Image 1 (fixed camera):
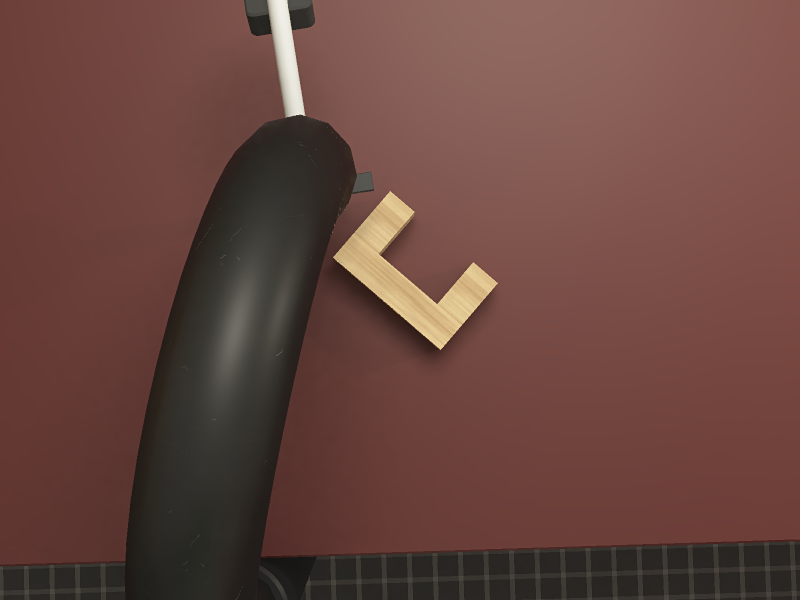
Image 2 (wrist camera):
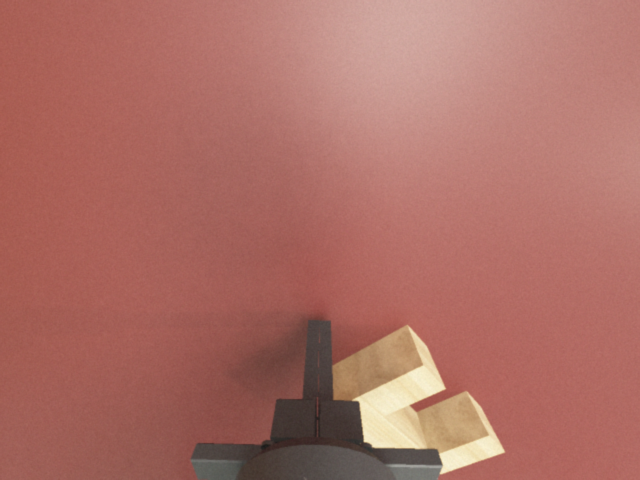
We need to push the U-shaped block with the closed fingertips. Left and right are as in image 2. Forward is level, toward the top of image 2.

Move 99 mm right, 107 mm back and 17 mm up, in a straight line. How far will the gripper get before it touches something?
About 33 mm

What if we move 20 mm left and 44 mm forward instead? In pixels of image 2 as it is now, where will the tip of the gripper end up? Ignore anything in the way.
(283, 266)

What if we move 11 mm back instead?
(319, 338)

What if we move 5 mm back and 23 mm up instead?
(318, 363)
